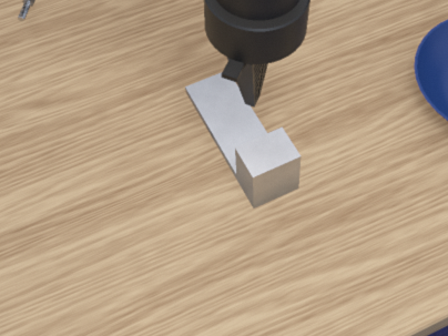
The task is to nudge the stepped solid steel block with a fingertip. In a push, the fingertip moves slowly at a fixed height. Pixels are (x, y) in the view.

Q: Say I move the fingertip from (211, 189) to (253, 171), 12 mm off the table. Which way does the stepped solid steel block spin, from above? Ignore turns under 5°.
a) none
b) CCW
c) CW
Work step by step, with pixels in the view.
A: In the view, it goes mostly right.
The center of mass is at (254, 151).
The push's line passes below the center of mass.
Pushing right, below the center of mass, turns it counterclockwise.
Answer: b
